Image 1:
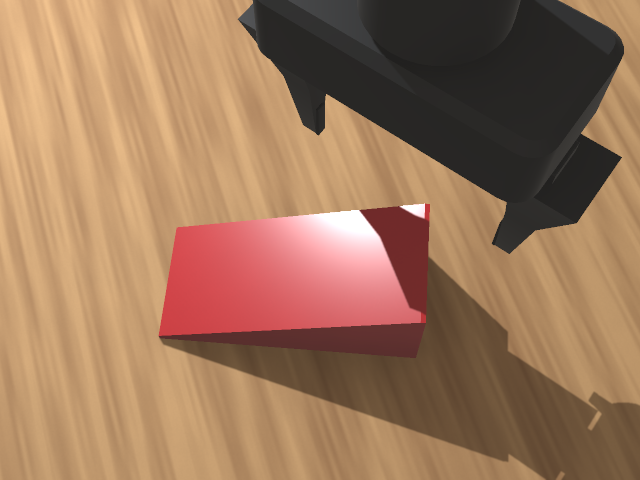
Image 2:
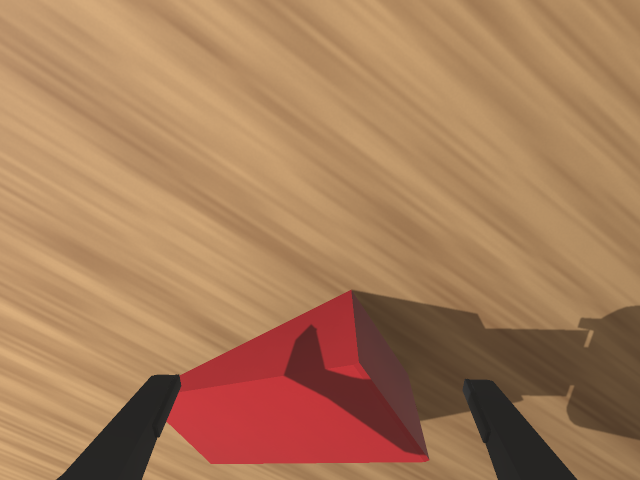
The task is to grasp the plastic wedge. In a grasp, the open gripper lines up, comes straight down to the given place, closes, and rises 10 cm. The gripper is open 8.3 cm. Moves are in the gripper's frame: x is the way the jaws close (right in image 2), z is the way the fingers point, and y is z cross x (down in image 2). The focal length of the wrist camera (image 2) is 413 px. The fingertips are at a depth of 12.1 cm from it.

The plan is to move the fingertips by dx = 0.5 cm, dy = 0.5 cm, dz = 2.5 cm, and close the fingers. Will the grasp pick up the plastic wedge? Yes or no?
No

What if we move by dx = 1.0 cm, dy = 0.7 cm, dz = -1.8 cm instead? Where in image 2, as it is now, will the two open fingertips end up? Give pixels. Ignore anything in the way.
(201, 449) and (518, 454)

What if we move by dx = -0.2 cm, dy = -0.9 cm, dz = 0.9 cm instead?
(178, 334) and (450, 338)

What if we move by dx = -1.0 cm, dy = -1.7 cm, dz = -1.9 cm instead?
(103, 383) and (454, 389)
